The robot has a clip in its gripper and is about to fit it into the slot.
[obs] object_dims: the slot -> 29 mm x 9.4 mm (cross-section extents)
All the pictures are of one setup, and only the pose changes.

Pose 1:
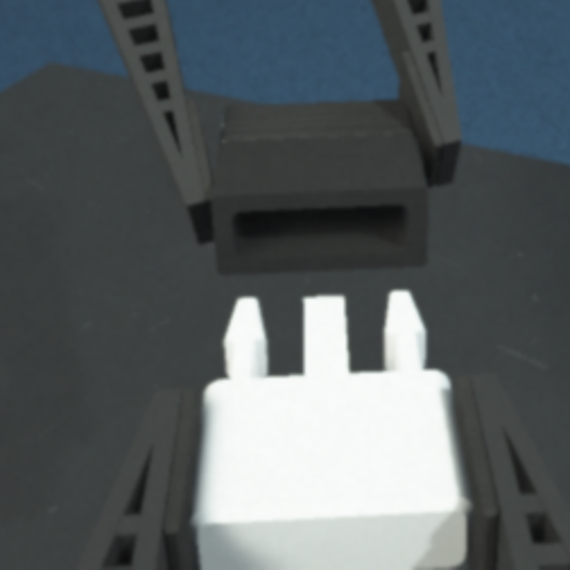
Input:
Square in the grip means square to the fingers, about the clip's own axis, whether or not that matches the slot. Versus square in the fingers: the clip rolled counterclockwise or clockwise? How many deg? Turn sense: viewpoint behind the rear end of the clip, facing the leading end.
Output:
0°
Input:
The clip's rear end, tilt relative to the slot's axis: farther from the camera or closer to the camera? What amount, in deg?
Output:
0°
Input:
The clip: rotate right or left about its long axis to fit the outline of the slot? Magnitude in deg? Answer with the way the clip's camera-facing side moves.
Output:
0°

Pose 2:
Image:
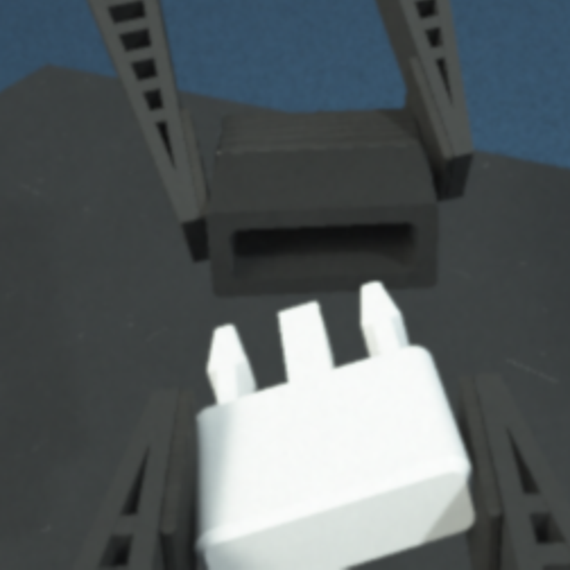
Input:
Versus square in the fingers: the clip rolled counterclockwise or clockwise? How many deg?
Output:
counterclockwise, 12°
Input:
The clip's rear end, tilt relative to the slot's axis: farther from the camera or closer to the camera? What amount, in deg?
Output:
closer, 4°
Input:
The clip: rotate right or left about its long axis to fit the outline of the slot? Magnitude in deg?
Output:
right, 12°

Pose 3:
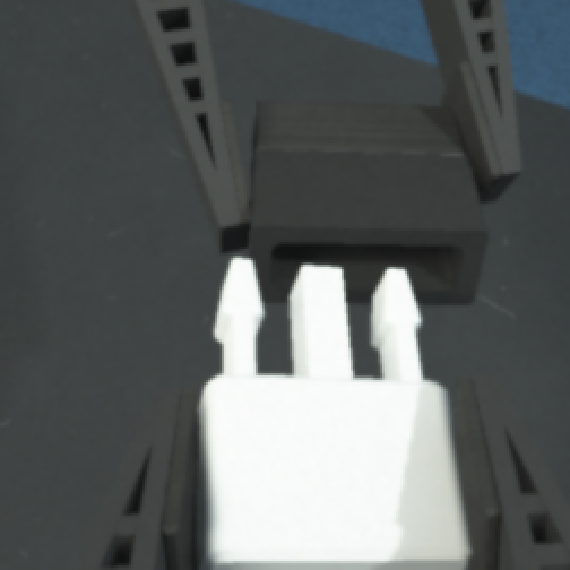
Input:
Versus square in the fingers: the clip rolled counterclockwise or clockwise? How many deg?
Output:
clockwise, 15°
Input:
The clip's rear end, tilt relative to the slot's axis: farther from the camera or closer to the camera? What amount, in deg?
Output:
farther, 13°
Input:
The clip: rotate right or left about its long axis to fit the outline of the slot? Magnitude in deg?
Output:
left, 9°

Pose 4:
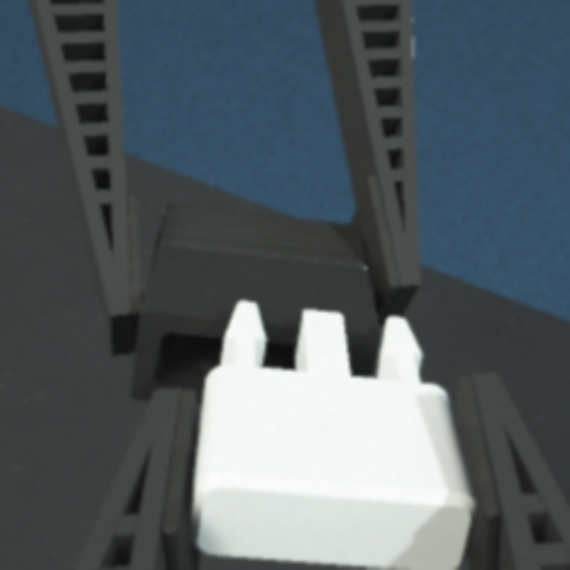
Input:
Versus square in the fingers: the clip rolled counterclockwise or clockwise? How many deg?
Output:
clockwise, 11°
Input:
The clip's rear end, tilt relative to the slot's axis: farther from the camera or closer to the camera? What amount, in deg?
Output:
closer, 4°
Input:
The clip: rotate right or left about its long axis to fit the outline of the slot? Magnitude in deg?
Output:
0°

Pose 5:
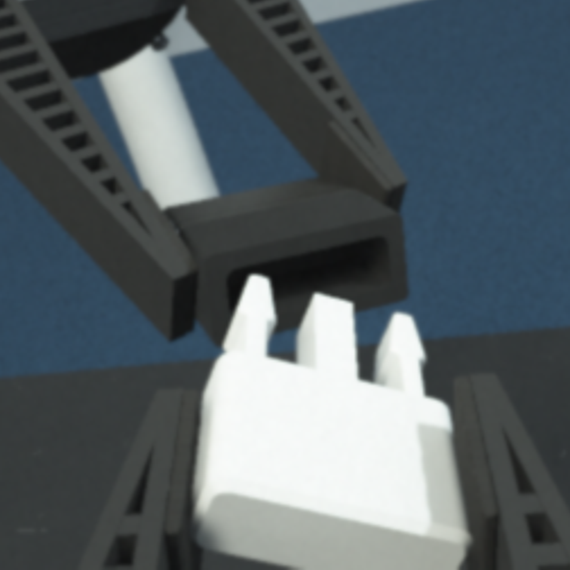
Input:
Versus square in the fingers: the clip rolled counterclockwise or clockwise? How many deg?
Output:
clockwise, 21°
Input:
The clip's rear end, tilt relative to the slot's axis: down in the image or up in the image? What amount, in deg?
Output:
down, 18°
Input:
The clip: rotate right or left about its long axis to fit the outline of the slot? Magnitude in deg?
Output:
left, 21°

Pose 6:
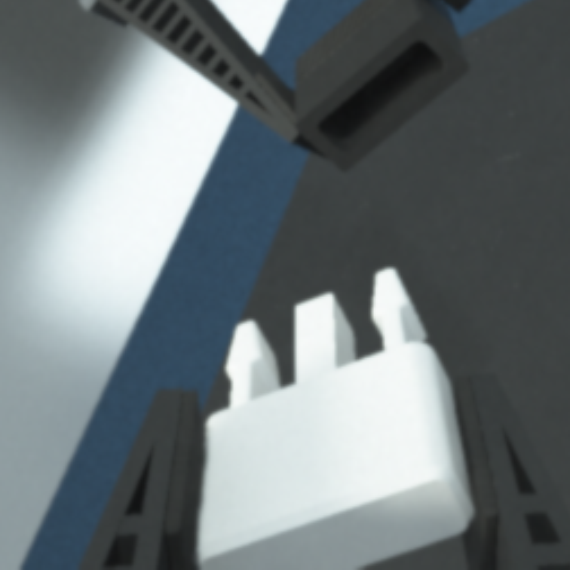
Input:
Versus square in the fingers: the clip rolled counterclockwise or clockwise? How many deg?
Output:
counterclockwise, 22°
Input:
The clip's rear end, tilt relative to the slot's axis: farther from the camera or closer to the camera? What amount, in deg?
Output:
0°
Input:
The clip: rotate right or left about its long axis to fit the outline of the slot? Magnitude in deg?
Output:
left, 20°

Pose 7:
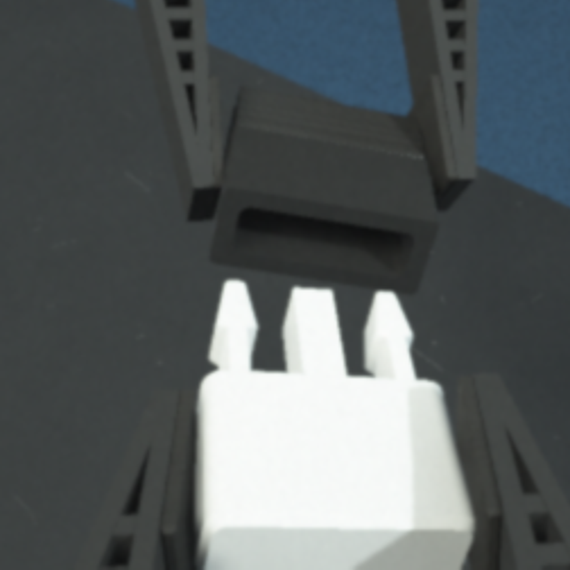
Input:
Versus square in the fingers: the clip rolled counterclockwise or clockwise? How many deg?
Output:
clockwise, 13°
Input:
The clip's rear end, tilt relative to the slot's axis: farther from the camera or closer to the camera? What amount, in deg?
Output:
farther, 1°
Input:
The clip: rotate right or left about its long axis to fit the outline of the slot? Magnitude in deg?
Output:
right, 1°

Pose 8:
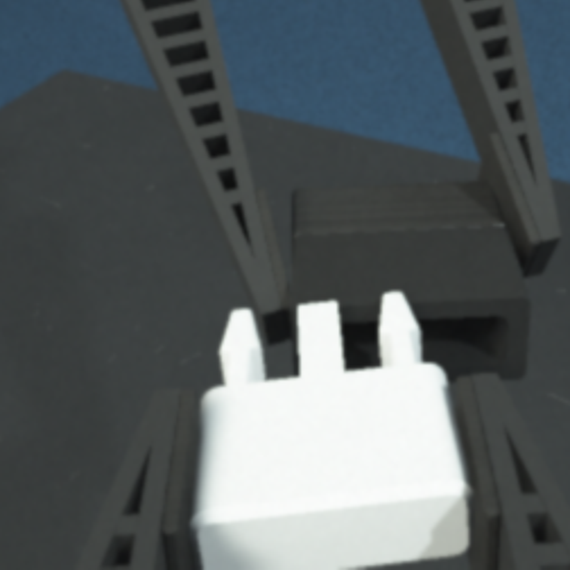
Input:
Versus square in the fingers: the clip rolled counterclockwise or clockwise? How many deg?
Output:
counterclockwise, 4°
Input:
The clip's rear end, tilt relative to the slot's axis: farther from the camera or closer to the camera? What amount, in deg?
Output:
closer, 4°
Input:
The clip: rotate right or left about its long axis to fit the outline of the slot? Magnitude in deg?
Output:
right, 3°
